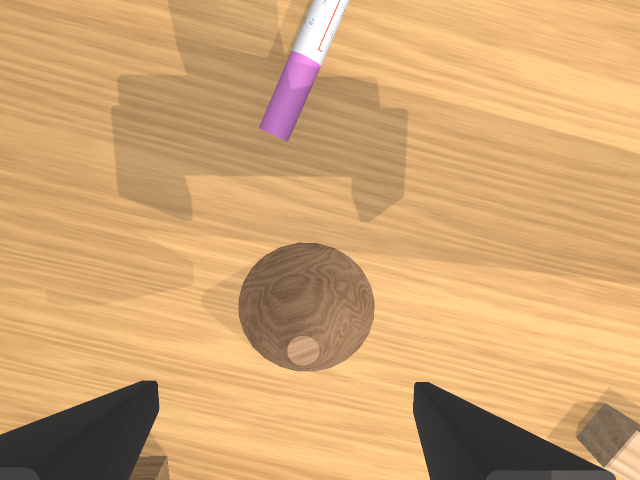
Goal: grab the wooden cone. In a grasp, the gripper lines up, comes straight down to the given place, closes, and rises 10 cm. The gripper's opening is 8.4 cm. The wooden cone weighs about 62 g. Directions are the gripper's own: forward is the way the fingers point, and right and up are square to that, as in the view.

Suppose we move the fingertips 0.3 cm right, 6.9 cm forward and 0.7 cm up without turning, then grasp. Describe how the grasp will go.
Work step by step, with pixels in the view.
Open fingertips: [216, 303] and [388, 304]
Their height above the table: 3.5 cm
Way in: clear.
The fingers overlap it by 1.2 cm from their tips.
They meet a corner or a slope.
That's too steep for friction to hold.
Answer: It slips out as the fingers close.
